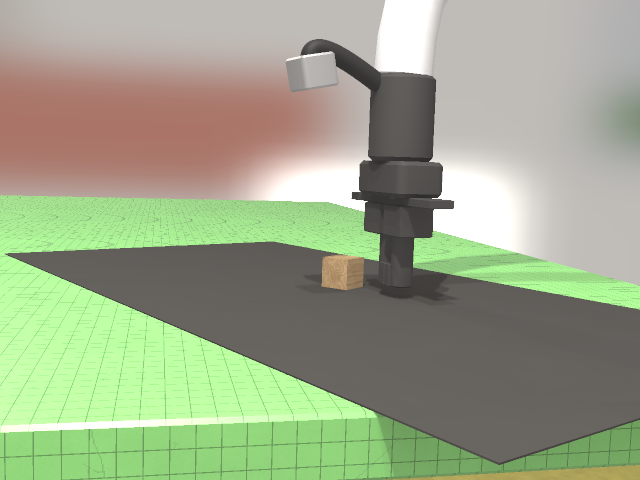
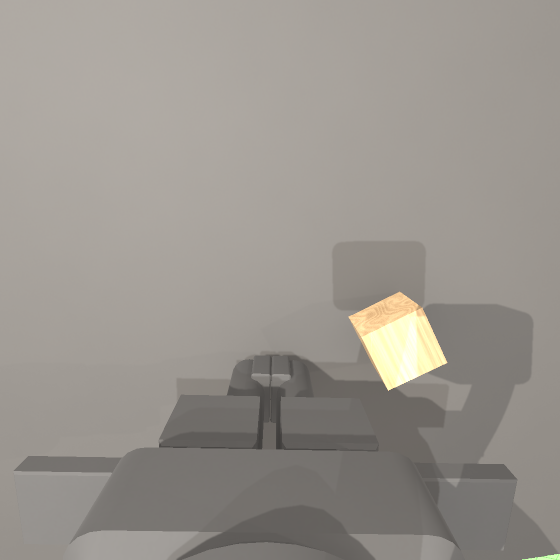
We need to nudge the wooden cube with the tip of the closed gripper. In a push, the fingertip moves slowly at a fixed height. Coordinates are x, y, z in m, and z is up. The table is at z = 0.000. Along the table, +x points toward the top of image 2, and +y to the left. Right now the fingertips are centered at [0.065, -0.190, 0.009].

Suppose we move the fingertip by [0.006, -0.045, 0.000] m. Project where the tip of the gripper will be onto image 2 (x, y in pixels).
[380, 362]

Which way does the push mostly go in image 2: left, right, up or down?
right

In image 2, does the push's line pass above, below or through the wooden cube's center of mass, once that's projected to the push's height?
Below it

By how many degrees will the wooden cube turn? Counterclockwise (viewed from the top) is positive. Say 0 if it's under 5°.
48

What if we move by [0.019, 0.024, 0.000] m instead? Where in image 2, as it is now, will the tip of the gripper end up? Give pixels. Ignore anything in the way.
[210, 334]

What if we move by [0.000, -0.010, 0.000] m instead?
[294, 377]

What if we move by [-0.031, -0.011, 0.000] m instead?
[296, 443]

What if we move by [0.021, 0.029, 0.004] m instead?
[195, 333]
